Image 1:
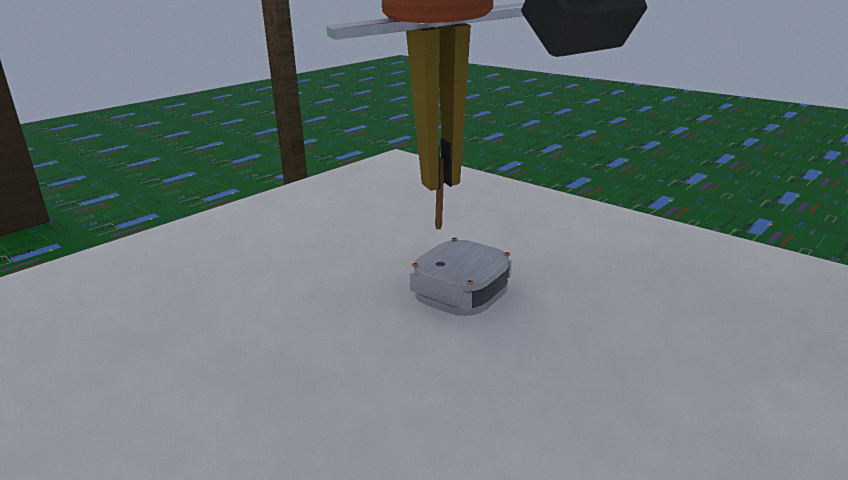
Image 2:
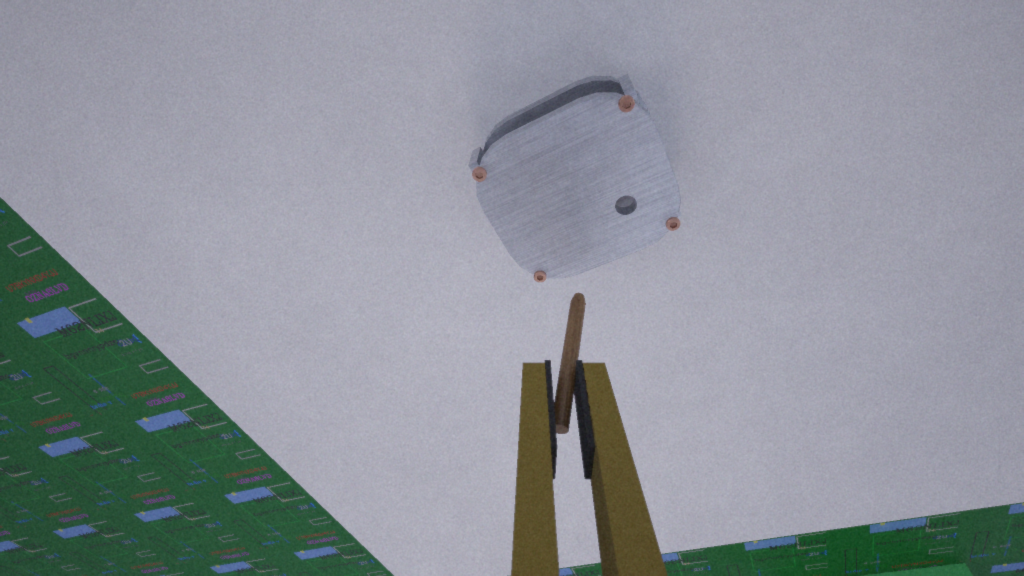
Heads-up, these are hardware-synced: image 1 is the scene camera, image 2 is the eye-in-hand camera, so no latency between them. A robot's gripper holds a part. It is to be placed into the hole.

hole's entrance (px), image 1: [440, 264]
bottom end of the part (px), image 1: [438, 229]
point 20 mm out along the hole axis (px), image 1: [440, 235]
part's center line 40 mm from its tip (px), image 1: [440, 170]
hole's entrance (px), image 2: [625, 205]
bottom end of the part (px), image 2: [579, 296]
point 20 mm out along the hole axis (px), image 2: [635, 238]
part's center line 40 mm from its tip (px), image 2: [563, 403]
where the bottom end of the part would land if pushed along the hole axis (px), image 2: [577, 276]
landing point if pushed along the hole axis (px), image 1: [438, 243]
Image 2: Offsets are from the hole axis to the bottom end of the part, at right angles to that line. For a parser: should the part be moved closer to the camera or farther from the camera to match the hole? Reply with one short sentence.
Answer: It should be moved closer to the camera.
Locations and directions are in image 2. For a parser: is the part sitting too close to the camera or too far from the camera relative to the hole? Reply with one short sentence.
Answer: It is too far from the camera.
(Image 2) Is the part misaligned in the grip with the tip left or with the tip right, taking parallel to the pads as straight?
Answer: right
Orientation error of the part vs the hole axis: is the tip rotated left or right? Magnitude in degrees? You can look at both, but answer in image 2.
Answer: right, 11°
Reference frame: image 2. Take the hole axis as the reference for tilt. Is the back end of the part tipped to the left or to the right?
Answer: left
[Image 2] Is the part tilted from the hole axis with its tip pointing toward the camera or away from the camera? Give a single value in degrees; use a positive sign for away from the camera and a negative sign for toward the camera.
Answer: -8
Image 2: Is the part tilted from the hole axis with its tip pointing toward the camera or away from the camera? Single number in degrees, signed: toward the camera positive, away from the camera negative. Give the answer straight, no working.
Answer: 8
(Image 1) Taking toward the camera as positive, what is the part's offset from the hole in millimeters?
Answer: -30.0 mm
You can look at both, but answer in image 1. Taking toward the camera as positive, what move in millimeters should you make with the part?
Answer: 30.0 mm
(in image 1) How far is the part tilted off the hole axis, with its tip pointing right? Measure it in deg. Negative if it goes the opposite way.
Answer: -3
